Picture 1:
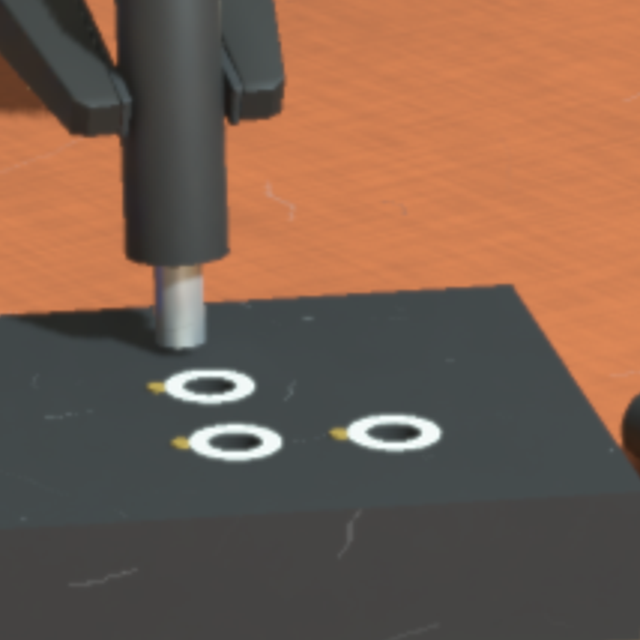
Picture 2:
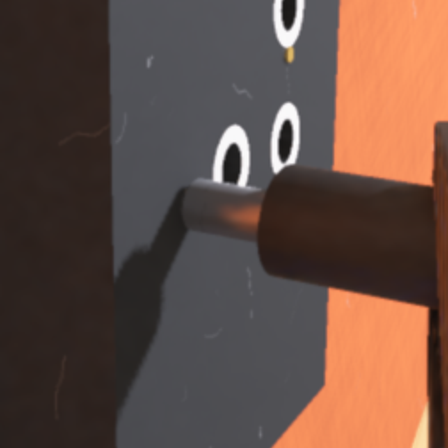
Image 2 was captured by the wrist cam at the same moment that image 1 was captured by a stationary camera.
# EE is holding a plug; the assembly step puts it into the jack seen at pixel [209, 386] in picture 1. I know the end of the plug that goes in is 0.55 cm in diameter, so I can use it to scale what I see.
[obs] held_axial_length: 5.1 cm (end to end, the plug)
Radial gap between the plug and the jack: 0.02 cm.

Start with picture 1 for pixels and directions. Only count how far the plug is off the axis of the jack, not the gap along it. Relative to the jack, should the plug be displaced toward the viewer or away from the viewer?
Toward the viewer
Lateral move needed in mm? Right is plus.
3.1 mm
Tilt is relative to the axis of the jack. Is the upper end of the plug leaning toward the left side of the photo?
Yes
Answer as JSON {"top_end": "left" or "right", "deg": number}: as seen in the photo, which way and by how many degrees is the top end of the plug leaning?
{"top_end": "left", "deg": 2}
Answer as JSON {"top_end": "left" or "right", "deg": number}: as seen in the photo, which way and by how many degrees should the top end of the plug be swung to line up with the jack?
{"top_end": "right", "deg": 2}
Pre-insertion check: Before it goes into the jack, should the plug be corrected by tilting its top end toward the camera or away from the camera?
Its top end should be tilted 5° toward the camera.
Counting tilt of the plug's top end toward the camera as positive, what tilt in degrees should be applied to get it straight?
5°
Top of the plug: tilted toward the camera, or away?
Away
